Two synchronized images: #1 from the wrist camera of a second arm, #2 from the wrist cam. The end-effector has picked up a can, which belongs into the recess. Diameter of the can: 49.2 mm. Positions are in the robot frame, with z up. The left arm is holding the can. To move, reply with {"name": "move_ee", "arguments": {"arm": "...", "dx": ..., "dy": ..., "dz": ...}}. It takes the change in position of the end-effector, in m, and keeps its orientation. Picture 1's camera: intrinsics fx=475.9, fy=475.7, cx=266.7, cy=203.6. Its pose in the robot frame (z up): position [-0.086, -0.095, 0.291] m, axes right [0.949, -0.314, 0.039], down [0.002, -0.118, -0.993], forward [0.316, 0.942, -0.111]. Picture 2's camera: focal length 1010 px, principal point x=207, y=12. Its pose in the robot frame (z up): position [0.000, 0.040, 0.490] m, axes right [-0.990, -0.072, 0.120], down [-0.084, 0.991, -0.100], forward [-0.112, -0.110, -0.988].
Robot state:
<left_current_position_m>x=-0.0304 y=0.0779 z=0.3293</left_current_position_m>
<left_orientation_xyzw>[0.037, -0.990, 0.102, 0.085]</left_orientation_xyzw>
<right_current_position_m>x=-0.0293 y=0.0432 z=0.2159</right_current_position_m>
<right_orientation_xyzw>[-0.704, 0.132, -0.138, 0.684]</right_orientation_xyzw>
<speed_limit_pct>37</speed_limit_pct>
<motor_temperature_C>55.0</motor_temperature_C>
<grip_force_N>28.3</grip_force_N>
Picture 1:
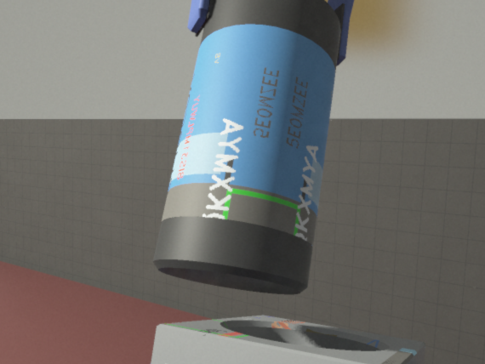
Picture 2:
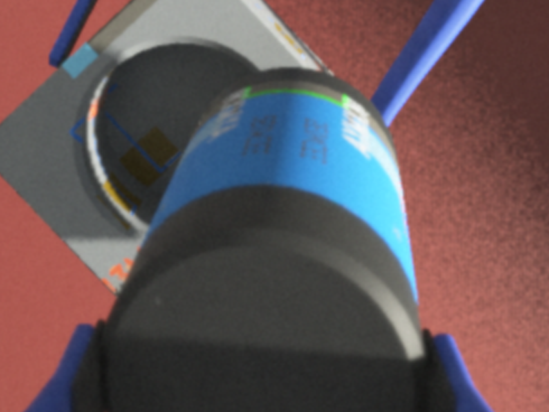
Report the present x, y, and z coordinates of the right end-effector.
x=-0.0293 y=0.0432 z=0.2159
